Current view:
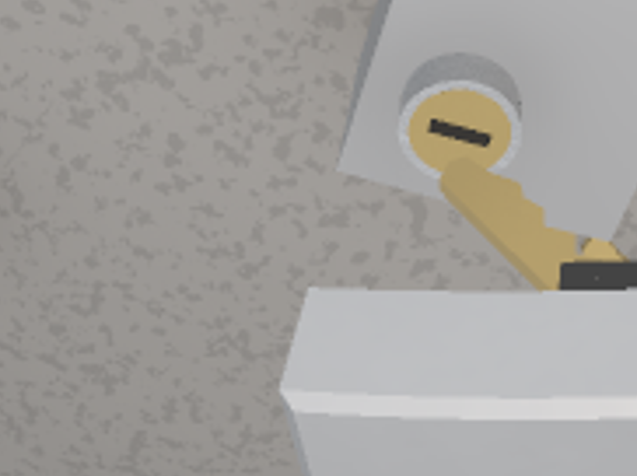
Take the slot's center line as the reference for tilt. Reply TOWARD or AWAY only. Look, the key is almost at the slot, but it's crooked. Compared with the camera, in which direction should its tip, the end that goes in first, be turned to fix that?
TOWARD
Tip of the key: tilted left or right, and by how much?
Left by 29°
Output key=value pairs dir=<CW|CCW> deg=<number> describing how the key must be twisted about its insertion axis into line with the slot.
dir=CW deg=22
